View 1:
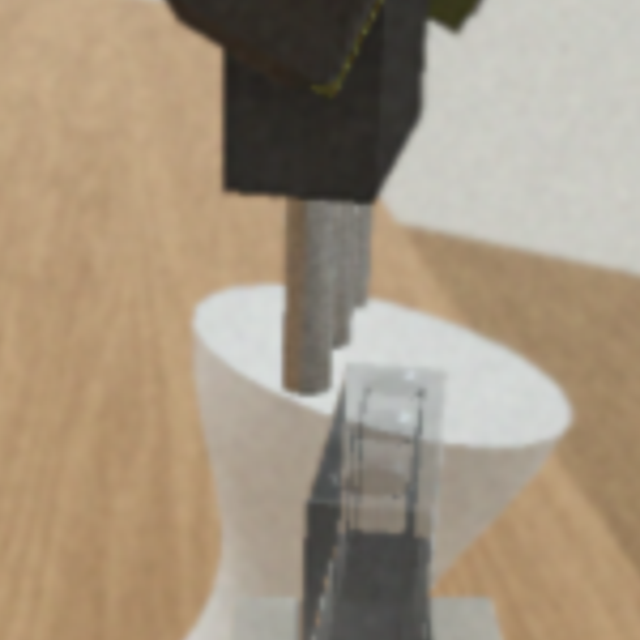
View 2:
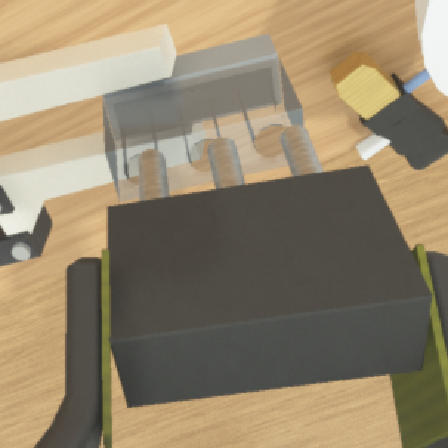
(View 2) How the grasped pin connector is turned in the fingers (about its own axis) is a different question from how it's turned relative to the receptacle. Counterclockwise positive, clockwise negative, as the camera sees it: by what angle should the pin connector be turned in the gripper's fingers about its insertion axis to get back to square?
-10°

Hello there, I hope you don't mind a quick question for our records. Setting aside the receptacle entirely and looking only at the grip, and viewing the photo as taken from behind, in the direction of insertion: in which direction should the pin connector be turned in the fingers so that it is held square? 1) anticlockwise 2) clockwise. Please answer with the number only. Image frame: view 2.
2

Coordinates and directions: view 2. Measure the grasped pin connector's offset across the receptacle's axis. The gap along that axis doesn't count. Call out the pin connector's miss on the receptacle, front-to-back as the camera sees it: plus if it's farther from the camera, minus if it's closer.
-6.2 mm

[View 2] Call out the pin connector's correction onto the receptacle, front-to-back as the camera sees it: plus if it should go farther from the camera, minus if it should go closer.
+6.2 mm

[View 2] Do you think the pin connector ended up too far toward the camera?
Yes

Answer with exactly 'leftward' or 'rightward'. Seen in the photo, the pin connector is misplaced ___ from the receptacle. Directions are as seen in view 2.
rightward

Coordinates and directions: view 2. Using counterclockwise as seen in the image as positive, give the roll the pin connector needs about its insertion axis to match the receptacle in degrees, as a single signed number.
3
